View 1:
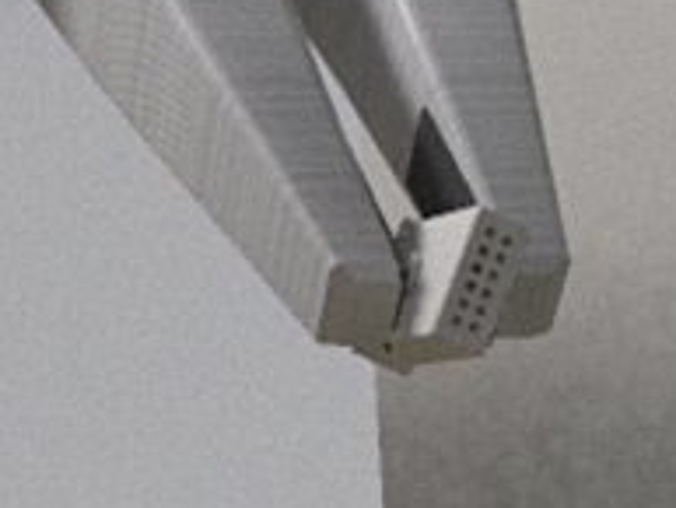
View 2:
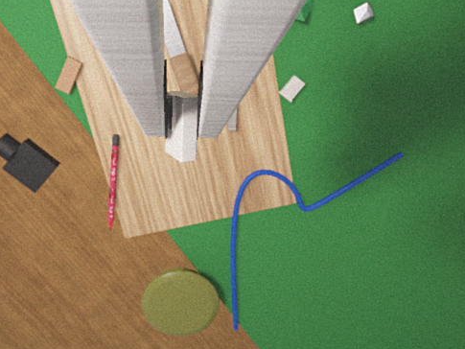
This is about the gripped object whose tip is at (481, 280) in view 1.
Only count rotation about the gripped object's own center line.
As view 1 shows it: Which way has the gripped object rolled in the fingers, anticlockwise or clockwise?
Clockwise

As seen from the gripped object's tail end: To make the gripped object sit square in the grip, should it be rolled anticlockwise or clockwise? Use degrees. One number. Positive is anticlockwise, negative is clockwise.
-25.8

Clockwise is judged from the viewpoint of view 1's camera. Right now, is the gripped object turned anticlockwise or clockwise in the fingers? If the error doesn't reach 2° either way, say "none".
Clockwise

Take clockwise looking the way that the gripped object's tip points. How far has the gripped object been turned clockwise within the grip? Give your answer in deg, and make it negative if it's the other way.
-25.8
